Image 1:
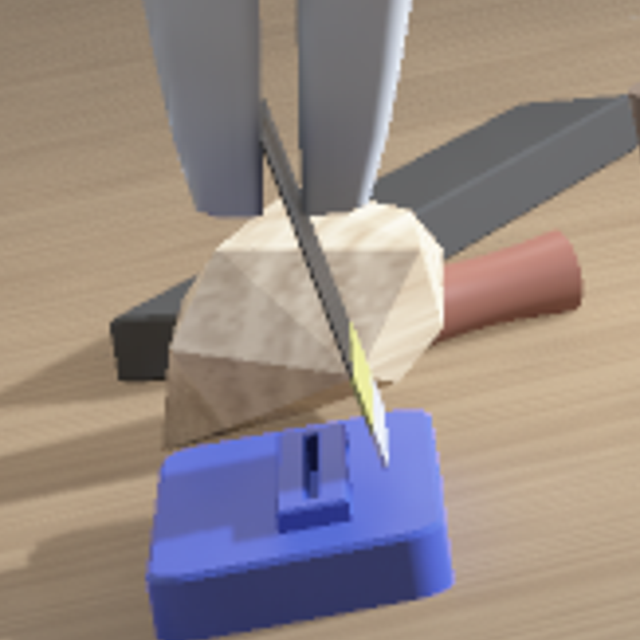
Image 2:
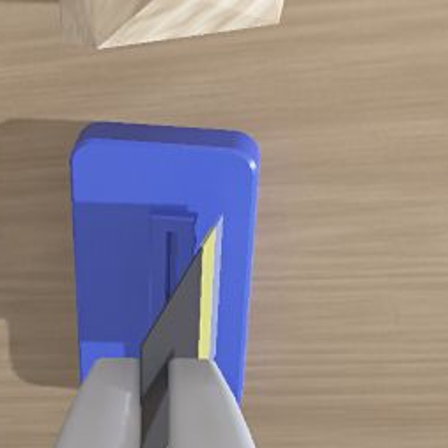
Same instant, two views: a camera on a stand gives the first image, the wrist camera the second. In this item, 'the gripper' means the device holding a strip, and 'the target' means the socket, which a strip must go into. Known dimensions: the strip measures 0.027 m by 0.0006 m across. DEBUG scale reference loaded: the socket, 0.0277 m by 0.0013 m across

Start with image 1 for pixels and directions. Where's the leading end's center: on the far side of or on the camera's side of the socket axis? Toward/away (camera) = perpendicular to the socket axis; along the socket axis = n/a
far side
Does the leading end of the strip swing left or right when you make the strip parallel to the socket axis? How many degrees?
left, 11 degrees
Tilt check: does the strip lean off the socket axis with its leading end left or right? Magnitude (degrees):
right, 11 degrees
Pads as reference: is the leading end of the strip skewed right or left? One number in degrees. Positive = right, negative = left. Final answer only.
+19
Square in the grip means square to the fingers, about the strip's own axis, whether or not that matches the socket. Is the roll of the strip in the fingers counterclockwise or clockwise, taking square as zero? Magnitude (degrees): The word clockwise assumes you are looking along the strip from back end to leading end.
0 degrees
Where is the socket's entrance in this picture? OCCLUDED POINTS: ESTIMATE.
[310, 465]
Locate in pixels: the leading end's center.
[383, 438]
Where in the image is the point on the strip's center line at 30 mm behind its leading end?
[282, 171]
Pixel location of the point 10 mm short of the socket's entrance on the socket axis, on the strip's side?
[294, 370]
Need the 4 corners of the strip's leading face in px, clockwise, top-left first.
[378, 411], [384, 409], [388, 467], [383, 469]
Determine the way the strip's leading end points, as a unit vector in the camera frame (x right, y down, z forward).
[0.33, 0.94, 0.12]
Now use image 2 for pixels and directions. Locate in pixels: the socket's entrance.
[170, 306]
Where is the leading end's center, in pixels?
[217, 287]
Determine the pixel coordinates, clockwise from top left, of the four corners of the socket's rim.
[167, 233], [175, 234], [172, 372], [165, 371]
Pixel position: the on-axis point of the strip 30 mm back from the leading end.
[155, 399]
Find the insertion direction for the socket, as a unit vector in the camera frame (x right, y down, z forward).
[0.16, -0.62, 0.77]
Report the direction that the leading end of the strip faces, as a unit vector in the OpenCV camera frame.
[0.34, -0.59, 0.73]
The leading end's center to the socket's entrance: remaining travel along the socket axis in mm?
0.2 mm
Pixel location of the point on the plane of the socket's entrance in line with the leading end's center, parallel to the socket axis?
[217, 286]
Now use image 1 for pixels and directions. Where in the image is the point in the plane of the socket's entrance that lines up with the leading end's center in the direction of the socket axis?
[384, 440]
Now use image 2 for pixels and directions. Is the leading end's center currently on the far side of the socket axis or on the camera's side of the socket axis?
camera's side
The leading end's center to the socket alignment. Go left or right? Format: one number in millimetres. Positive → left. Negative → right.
+6.9
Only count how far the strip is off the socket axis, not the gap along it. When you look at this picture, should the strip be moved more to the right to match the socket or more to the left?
left
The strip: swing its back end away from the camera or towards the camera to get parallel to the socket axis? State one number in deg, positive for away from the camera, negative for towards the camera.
-2
